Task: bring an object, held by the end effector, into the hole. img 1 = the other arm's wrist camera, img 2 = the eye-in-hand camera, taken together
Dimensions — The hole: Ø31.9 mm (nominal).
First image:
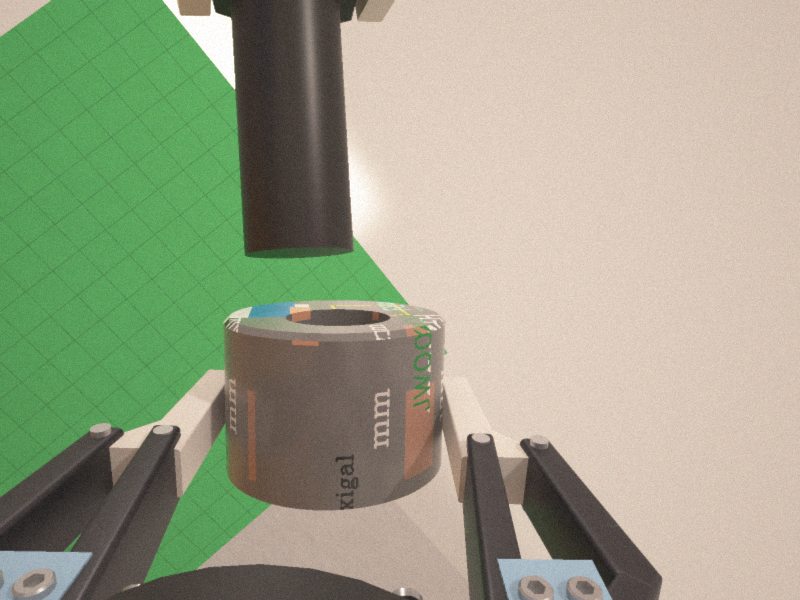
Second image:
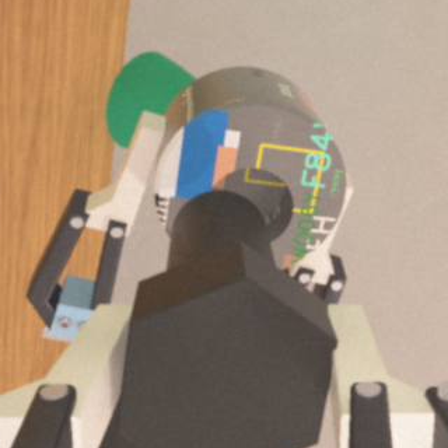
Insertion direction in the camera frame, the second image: [-0.19, -0.40, 0.89]
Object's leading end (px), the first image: (300, 253)
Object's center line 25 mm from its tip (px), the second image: (221, 261)
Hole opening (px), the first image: (338, 316)
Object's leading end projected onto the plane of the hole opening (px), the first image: (300, 318)

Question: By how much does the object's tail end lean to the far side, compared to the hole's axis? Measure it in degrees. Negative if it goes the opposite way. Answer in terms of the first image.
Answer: 8

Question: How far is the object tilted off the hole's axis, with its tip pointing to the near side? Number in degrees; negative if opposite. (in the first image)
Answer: 8

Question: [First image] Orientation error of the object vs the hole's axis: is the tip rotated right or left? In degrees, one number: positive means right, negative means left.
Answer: 3
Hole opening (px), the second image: (249, 209)
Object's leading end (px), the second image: (219, 235)
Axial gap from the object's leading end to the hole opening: 19.4 mm
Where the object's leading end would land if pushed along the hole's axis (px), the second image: (216, 211)
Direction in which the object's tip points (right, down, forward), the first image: [0.06, 1.00, -0.01]
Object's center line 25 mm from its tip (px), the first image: (295, 168)

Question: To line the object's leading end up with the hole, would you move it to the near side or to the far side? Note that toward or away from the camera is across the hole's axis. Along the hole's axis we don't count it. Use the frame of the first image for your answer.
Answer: Far side

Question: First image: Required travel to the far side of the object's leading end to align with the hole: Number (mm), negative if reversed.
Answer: 3.0
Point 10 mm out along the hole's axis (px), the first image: (338, 284)

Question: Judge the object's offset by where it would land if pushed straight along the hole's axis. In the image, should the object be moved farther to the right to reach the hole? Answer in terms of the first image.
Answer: Yes
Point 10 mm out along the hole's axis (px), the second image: (252, 221)
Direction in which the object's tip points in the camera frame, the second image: [-0.17, -0.27, 0.95]
